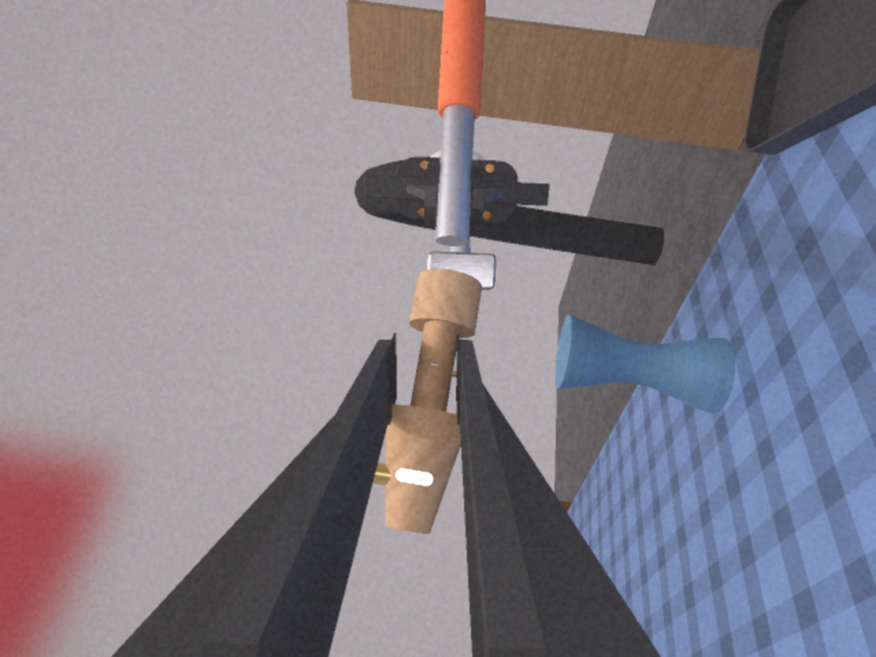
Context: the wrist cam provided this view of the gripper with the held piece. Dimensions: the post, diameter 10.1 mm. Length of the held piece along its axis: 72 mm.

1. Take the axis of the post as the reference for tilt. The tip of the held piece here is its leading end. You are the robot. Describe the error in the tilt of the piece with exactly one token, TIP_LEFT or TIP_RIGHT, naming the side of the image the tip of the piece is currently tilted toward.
TIP_RIGHT
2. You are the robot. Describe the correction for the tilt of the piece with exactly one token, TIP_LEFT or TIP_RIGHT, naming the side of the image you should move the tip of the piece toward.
TIP_LEFT
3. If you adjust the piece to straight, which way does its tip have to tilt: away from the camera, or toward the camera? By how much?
Toward the camera, 6 degrees
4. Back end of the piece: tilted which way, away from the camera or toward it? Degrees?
Toward the camera, 6°
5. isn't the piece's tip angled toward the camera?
no
